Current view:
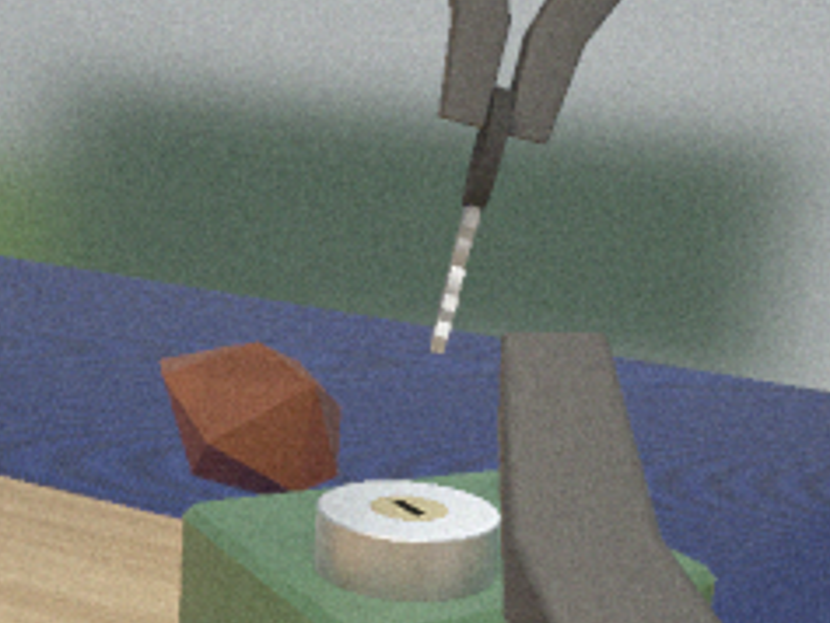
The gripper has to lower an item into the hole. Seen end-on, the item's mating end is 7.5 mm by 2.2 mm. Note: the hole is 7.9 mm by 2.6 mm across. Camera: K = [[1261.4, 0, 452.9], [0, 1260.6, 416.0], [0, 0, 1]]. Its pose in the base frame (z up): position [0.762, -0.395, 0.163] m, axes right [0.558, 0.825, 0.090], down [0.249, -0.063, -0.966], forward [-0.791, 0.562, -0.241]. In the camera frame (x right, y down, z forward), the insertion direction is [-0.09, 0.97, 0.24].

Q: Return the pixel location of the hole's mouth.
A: (409,508)
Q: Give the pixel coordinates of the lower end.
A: (436,351)
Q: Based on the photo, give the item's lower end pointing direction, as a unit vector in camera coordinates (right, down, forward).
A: [-0.25, 0.95, 0.17]
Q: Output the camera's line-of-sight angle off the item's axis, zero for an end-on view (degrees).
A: 83 degrees
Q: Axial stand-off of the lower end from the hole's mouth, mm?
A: 25.3 mm
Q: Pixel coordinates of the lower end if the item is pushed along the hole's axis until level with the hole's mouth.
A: (424,490)
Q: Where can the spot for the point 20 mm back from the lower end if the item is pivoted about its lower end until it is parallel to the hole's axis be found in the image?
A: (446,235)
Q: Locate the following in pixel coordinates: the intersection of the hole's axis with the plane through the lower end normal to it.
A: (421,362)
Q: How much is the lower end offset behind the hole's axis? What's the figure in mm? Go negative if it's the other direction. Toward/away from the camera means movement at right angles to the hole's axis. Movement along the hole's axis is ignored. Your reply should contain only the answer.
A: 10.4
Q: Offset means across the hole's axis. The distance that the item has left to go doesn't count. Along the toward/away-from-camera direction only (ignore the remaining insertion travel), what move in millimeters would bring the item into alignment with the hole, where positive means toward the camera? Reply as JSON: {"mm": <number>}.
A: {"mm": 10.4}
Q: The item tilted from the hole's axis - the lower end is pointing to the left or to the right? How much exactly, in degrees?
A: left, 9 degrees
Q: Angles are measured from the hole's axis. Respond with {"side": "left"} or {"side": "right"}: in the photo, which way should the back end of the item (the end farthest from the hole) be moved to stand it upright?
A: {"side": "left"}
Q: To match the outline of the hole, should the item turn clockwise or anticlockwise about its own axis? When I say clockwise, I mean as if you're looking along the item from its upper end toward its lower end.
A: anticlockwise
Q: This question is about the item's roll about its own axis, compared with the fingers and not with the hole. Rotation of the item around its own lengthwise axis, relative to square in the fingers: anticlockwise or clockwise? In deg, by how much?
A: Unclear from this view: somewhere between 19 degrees clockwise and 18 degrees anticlockwise. I'd look again from closer, or from another side.
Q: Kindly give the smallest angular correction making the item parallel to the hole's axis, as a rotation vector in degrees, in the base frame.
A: [10, -2, 0]
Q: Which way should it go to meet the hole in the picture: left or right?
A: Left
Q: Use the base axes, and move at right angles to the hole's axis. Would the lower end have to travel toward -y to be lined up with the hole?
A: yes
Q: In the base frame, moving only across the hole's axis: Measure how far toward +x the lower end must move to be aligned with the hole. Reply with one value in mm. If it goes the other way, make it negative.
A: 7.4
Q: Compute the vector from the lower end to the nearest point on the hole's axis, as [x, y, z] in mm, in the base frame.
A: [7.4, -7.7, 0.0]
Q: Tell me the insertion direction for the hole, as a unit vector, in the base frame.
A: [0.00, 0.00, -1.00]
